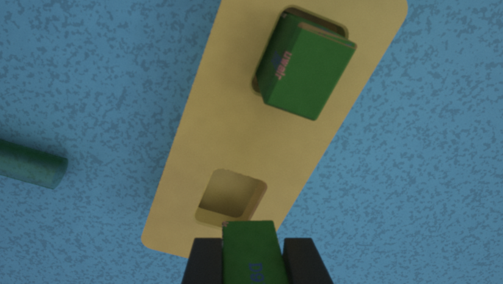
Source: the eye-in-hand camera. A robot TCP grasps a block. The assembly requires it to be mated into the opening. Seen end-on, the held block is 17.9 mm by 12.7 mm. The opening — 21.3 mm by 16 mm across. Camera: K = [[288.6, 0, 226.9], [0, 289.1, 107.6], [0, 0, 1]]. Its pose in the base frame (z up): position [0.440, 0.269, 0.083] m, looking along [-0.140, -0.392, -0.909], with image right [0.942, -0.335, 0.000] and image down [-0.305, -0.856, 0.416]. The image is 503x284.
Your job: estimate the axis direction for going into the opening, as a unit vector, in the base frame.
[0.00, 0.00, -1.00]
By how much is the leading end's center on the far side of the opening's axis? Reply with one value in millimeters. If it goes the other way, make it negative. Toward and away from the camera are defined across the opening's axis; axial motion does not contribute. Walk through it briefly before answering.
Leading end at [246, 246], opening at [228, 203]
Gap along the axis ≈ 13.9 mm
Pushed straight in, it lands at [244, 207]
Its miss has a component of 4.6 px away from the camera
Scale that way ≈ 2.59 px/mm
Offset = 4.6 / 2.59 = 1.8 mm
Final answer: 1.8
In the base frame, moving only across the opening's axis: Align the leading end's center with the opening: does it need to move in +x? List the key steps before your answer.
Move right ≈ -4.5 mm, along [0.96, -0.29, 0.00]
Move away from the camera ≈ -1.8 mm, along [-0.29, -0.96, 0.00]
x: -4.5 × 0.96 + -1.8 × -0.29 = -3.8 mm
Final answer: no
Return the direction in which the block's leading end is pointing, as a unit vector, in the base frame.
[-0.05, -0.06, -1.00]
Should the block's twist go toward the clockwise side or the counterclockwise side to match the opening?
clockwise
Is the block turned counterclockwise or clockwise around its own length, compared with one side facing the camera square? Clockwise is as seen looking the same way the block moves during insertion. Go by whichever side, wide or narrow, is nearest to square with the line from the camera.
clockwise
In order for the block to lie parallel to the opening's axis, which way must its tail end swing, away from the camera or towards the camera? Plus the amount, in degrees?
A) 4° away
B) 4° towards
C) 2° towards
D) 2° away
A
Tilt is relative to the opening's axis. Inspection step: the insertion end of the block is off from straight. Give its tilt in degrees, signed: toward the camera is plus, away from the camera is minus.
-4°
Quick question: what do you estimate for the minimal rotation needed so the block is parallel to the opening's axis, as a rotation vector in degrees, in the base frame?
[4, -3, 0]
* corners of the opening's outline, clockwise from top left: [215, 167], [268, 183], [240, 234], [192, 221]
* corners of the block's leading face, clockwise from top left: [225, 221], [270, 220], [267, 270], [225, 271]
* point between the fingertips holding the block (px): [251, 271]
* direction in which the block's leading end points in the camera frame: [-0.03, -0.34, 0.94]
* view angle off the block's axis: 46°
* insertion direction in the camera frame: [0.00, -0.42, 0.91]
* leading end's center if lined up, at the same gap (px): [229, 242]
